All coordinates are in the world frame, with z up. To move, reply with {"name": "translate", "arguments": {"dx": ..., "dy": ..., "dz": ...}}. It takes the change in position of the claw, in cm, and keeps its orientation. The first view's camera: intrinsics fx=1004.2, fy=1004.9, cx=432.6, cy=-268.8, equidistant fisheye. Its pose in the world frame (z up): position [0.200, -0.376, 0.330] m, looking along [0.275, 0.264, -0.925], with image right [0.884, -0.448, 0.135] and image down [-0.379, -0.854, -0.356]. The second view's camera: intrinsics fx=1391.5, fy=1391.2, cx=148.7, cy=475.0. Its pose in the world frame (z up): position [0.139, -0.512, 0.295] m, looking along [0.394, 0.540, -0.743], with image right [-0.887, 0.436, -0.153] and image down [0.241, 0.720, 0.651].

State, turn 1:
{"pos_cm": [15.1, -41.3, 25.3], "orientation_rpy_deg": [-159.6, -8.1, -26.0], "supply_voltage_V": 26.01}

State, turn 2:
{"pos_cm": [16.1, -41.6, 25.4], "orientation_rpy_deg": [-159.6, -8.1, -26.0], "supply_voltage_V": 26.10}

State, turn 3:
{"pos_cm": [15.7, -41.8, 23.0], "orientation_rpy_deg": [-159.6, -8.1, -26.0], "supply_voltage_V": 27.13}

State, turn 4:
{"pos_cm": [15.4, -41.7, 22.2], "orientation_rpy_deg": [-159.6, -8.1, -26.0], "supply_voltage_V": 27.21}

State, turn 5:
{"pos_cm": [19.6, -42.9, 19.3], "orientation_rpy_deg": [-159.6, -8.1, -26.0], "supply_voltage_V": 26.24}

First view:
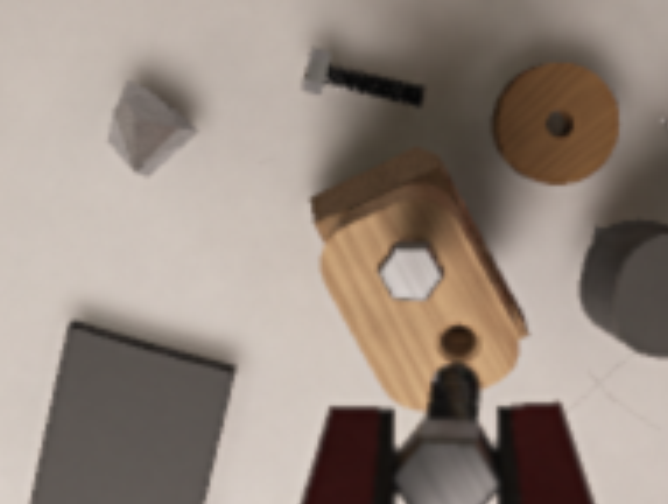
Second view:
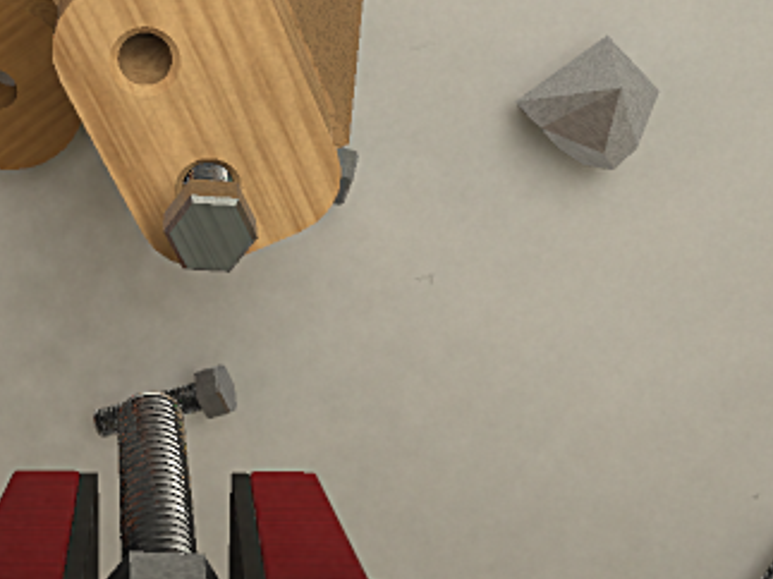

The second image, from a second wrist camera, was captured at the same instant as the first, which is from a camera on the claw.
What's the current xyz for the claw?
[19.6, -42.9, 19.3]
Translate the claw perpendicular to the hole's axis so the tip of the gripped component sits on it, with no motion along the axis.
{"name": "translate", "arguments": {"dx": -0.5, "dy": -1.5, "dz": -0.1}}
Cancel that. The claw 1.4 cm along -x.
{"name": "translate", "arguments": {"dx": -1.4, "dy": 0.0, "dz": 0.0}}
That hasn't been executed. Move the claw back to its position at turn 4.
{"name": "translate", "arguments": {"dx": -4.2, "dy": 1.2, "dz": 2.9}}
